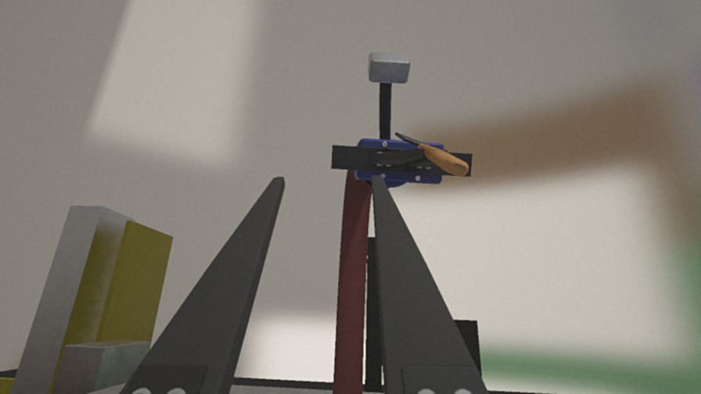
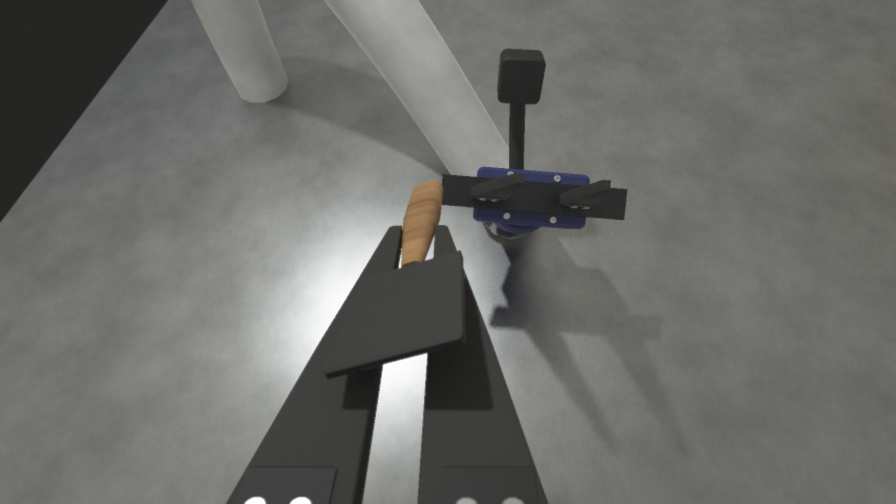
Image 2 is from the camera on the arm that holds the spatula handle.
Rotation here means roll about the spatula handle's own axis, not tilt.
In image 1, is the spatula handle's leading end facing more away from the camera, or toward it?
toward

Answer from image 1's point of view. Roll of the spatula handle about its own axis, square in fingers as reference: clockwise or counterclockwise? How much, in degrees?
clockwise, 17.2 degrees

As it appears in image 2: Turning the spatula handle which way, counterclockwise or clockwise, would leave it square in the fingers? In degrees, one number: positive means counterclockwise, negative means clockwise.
-17.2

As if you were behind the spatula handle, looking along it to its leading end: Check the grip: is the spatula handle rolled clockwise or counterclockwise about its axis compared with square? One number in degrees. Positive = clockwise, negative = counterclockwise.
-17.2
